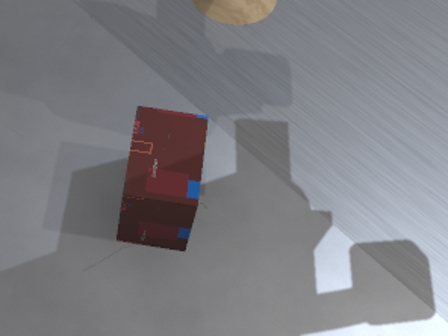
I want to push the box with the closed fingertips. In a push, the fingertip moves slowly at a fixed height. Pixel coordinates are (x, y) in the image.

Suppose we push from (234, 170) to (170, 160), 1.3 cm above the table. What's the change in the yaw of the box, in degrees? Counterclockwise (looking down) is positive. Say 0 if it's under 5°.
26

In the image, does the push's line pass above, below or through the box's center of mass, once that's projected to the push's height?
Above it

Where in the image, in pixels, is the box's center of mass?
(161, 179)

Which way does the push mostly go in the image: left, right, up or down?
left
